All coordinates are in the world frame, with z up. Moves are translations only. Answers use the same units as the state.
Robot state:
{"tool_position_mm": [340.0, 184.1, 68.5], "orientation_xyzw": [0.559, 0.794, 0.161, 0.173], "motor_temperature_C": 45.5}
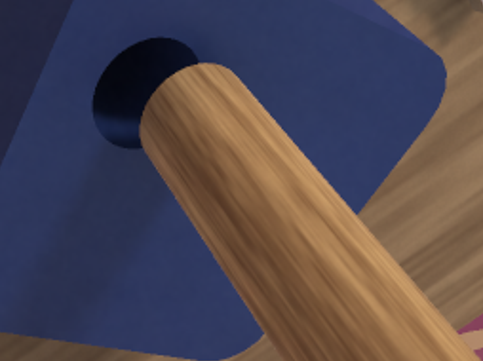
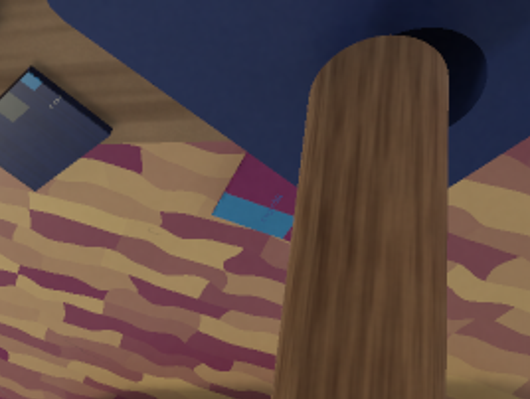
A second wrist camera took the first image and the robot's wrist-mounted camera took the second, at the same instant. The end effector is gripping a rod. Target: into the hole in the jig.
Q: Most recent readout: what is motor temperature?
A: 45.5 C
